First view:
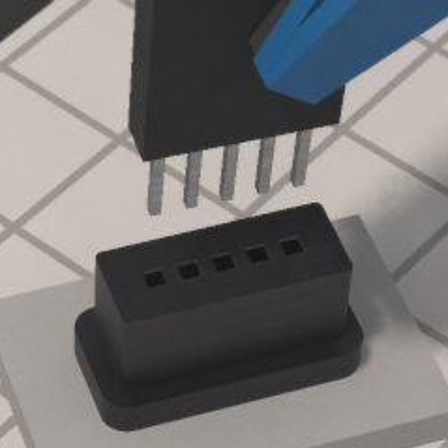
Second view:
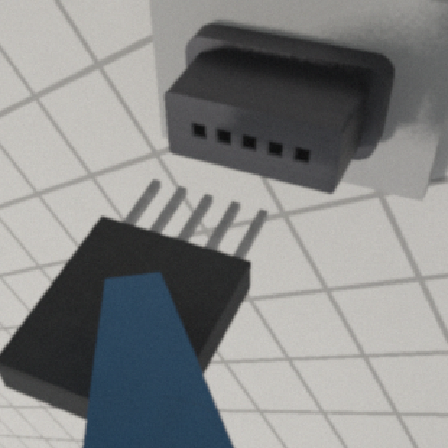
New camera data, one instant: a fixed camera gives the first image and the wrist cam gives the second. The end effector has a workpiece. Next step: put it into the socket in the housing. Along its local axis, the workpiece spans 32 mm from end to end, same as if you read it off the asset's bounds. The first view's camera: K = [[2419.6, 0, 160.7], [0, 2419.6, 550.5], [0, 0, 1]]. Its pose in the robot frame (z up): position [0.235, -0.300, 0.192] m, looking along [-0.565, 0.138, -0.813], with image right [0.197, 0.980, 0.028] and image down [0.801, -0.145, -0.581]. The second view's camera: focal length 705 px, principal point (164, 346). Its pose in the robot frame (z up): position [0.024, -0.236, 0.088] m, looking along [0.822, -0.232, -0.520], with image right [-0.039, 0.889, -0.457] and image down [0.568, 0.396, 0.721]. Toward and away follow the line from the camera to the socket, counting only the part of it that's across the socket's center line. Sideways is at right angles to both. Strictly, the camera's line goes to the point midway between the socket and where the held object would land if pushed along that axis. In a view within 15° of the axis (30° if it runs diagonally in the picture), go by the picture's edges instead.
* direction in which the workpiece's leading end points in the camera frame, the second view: [0.44, -0.75, 0.49]

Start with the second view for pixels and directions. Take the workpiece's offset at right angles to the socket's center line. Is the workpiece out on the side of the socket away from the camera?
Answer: Yes

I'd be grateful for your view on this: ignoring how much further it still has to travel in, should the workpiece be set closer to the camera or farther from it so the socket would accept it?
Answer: closer
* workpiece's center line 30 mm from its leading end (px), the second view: (85, 392)

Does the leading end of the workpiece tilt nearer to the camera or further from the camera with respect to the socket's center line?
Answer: nearer
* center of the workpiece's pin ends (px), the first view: (225, 196)
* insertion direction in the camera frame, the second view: [0.46, -0.72, 0.52]
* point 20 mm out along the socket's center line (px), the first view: (235, 110)
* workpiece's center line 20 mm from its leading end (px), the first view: (243, 39)
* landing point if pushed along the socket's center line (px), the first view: (220, 271)
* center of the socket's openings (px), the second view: (248, 143)
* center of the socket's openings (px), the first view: (224, 261)

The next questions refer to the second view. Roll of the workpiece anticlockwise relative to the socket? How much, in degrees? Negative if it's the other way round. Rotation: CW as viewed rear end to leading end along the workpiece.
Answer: -1

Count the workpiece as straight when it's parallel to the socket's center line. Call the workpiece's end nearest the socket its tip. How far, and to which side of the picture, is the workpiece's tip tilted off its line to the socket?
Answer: 2° to the left

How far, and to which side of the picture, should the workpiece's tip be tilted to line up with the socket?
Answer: 2° to the right
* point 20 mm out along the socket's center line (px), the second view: (177, 245)
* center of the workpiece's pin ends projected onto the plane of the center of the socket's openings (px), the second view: (243, 148)
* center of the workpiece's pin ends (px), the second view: (209, 197)

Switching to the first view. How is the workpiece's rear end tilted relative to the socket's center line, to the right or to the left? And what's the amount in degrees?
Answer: right, 2°
